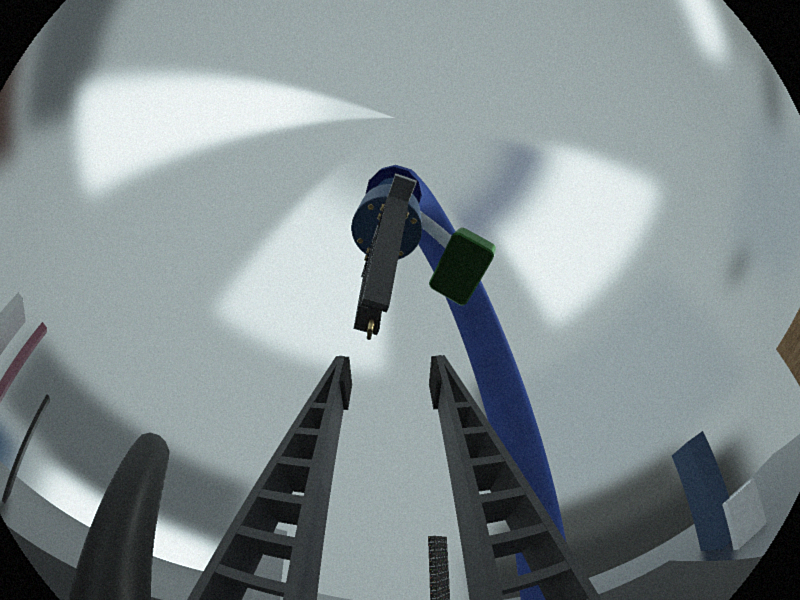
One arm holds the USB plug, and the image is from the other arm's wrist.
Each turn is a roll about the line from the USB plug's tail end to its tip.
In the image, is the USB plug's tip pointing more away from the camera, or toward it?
toward
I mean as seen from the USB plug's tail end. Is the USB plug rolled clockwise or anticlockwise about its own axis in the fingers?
clockwise
